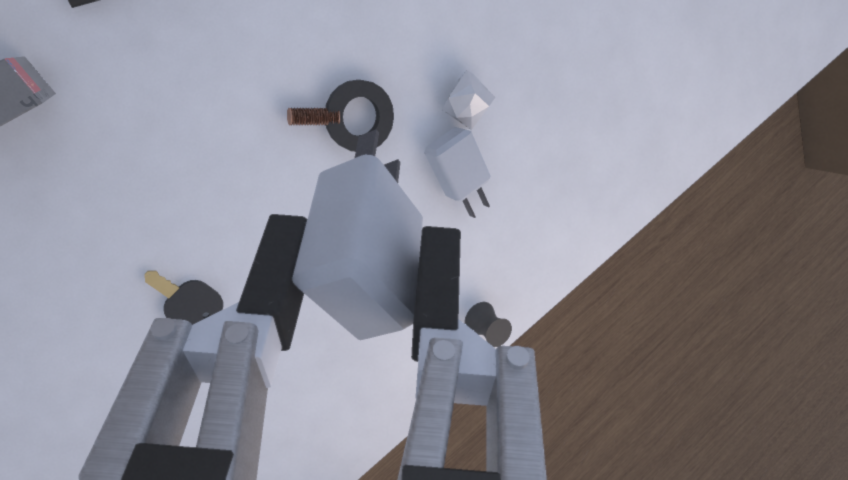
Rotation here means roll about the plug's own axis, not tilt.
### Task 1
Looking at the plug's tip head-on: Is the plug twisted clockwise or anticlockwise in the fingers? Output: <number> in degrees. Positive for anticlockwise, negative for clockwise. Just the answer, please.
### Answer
-31
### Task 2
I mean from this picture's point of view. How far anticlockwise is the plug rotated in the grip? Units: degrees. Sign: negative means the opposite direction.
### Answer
31
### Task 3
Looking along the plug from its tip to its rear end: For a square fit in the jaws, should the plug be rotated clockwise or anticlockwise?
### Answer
anticlockwise
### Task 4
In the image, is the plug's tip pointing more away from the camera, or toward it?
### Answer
away
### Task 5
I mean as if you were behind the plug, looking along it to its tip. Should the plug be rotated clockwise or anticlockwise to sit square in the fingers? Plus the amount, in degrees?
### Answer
clockwise, 31°
